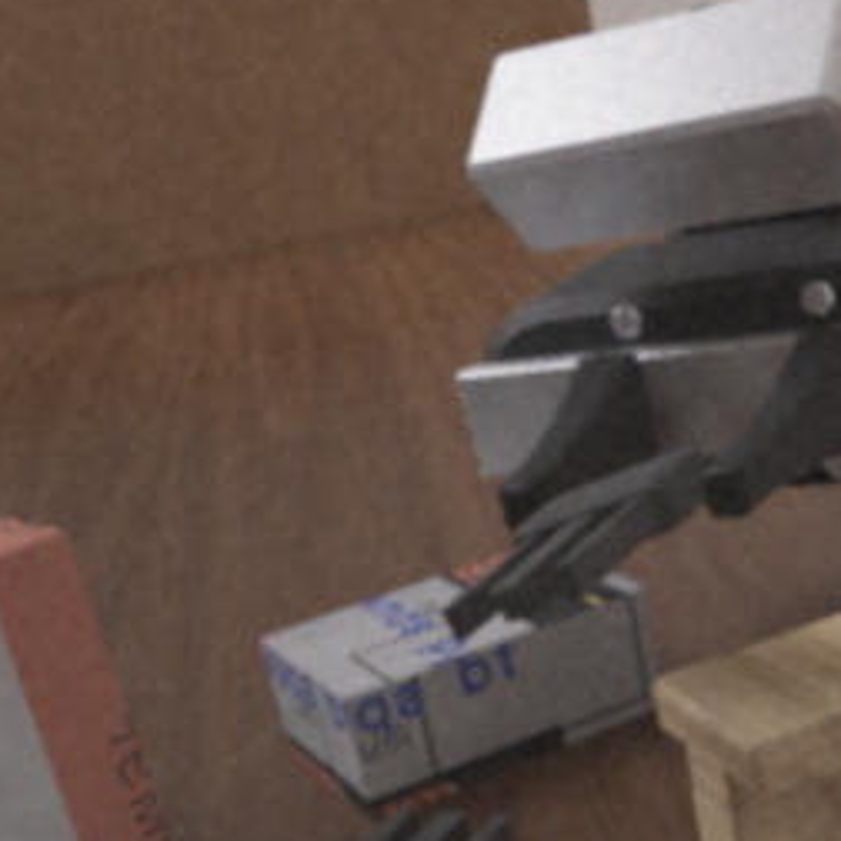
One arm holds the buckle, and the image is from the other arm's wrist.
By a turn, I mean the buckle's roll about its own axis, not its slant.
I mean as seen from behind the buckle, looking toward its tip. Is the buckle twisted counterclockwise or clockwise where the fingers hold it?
clockwise
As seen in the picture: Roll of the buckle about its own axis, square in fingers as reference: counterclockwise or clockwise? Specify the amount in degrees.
counterclockwise, 15°
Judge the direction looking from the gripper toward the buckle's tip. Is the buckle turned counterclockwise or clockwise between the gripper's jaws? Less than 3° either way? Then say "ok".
clockwise
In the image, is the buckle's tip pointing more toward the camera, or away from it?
toward
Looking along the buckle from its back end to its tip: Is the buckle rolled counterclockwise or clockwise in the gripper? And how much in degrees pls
clockwise, 15°
